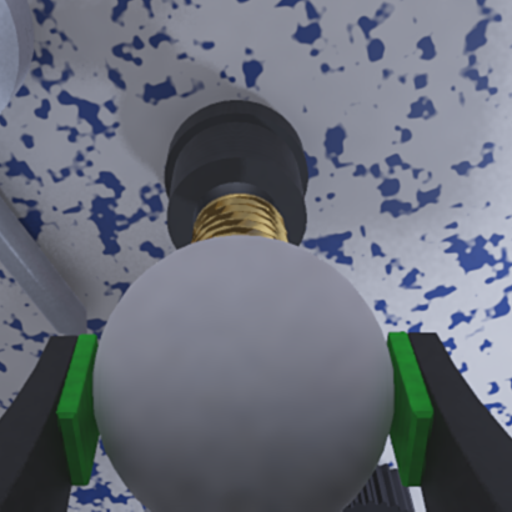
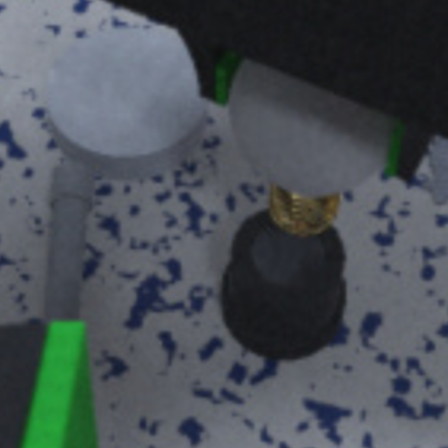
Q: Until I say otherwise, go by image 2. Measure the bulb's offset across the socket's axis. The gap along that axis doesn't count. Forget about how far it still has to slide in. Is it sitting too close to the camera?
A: No

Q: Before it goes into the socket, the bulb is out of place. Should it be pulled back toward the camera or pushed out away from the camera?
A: Pulled back

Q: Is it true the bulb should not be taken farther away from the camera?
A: Yes

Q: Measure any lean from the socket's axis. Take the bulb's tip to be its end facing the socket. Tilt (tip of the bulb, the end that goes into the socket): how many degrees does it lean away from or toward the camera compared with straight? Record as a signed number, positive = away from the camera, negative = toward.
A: -2°

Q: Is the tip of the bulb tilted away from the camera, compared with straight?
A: No

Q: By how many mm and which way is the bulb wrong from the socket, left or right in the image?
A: 2 mm right

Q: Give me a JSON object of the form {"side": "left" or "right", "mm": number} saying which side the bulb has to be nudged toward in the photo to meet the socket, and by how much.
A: {"side": "left", "mm": 2}
